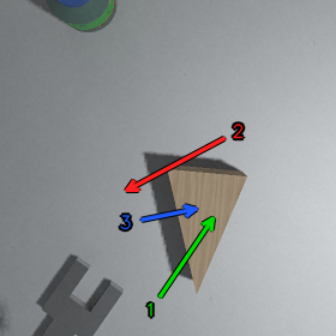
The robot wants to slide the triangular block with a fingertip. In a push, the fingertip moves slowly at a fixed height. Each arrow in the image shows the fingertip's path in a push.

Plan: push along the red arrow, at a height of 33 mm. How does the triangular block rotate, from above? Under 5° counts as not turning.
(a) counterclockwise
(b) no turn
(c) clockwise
a
